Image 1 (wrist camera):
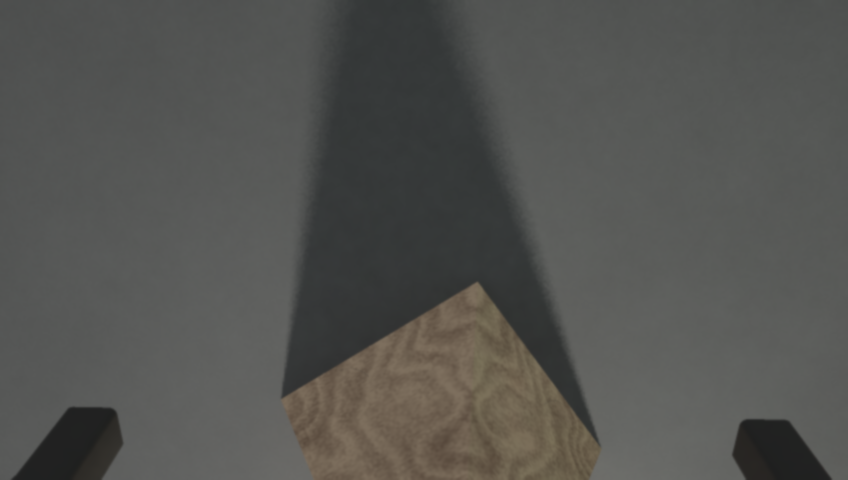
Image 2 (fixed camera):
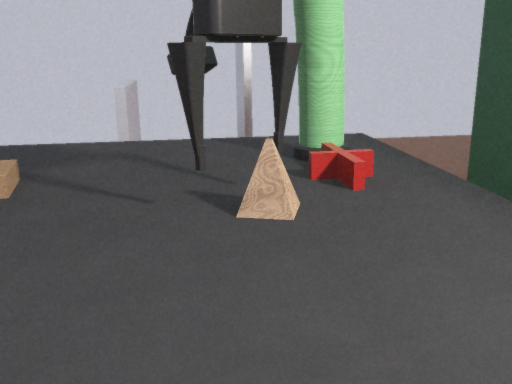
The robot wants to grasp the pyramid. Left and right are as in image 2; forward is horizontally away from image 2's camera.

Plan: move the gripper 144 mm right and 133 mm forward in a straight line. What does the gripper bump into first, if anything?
Nothing
